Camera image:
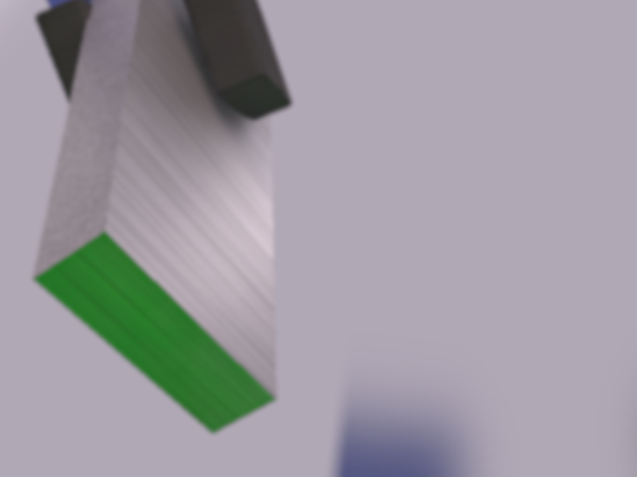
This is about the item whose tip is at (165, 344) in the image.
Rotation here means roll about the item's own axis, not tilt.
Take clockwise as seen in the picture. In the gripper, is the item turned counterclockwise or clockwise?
counterclockwise
